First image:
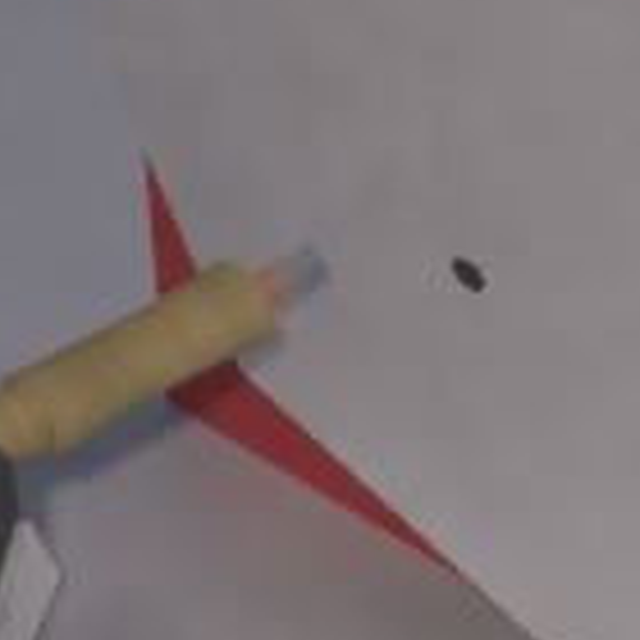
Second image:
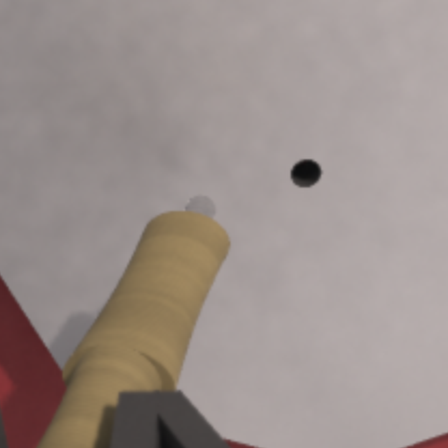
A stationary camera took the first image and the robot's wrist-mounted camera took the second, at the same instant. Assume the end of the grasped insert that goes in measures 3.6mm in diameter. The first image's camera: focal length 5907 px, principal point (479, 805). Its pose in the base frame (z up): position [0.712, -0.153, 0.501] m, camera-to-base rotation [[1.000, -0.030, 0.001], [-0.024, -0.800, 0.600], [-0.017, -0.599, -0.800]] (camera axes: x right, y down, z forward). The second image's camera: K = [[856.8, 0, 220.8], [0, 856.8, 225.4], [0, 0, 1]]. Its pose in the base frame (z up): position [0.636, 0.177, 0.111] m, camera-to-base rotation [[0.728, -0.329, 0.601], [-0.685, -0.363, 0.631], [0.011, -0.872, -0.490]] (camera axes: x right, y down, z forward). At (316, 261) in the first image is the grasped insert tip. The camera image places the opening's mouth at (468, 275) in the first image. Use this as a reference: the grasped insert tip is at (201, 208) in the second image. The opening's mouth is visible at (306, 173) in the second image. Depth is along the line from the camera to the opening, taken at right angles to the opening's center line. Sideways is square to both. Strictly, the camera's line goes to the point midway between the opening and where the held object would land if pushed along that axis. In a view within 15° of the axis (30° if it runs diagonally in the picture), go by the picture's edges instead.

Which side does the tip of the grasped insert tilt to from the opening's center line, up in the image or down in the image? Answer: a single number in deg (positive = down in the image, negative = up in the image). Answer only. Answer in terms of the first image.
+14
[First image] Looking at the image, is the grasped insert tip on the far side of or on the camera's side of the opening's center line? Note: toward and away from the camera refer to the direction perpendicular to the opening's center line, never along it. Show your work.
The first image: tip at (316, 261), opening at (468, 275)
The second image: tip at (201, 208), opening at (306, 173)
Let g be the gap along the axis, d the offset away from the first image's camera, and s the offset downward in the first image
s ≈ -11.5 mm
In the first image it looks 9.9 mm out along the axis: 0.85 g + 0.52 d + 0.01 s = 9.9
In the second image it looks -13.2 mm across the axis (right is positive): -0.78 d + 0.62 s = -13.2
Solving: g = 7.0 mm, d = 7.8 mm
Final answer: Far side
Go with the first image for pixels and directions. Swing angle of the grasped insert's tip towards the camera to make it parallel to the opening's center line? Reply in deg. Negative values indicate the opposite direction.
-6
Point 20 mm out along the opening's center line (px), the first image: (343, 397)
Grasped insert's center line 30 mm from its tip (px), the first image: (69, 395)
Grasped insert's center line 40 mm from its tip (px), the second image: (99, 422)
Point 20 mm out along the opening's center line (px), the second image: (335, 253)
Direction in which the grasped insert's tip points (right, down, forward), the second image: [0.19, -0.45, 0.87]
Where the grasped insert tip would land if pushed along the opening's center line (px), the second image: (199, 182)
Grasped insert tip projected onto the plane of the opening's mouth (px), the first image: (359, 219)
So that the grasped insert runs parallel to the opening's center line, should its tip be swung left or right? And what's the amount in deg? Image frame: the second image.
Left, 14 degrees
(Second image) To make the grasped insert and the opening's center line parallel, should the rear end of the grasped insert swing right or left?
Right
